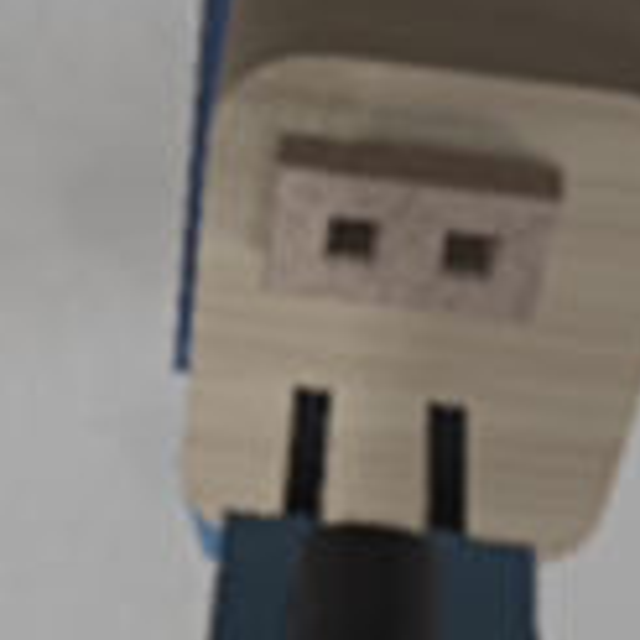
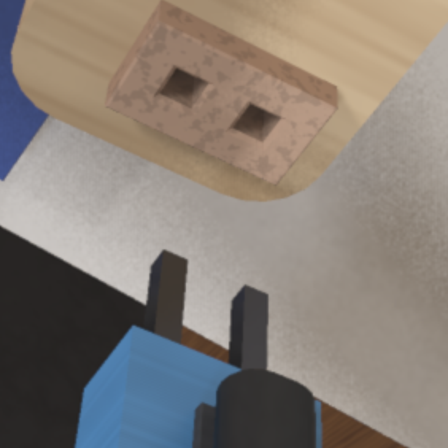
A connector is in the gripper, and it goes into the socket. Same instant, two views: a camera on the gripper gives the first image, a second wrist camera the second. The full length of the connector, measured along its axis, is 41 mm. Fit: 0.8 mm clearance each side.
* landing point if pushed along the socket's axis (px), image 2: [219, 141]
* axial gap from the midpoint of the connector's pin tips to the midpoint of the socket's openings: 28.9 mm
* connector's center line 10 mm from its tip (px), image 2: [206, 336]
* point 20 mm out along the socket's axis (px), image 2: [214, 200]
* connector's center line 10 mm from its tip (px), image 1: [374, 492]
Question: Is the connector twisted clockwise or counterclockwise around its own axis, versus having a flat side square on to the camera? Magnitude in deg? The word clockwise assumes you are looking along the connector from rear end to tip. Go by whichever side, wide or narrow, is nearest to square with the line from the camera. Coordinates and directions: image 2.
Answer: 26° clockwise
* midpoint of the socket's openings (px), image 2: [220, 109]
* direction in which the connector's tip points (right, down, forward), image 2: [0.06, -0.69, 0.73]
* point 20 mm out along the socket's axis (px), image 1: [403, 385]
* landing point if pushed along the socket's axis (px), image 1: [388, 205]
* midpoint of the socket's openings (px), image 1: [408, 248]
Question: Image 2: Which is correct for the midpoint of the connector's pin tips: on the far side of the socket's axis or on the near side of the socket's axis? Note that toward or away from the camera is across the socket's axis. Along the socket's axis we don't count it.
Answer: far side
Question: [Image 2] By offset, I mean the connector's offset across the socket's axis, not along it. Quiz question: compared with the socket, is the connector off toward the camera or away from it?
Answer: Away from it
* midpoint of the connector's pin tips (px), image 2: [210, 280]
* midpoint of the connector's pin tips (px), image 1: [378, 409]
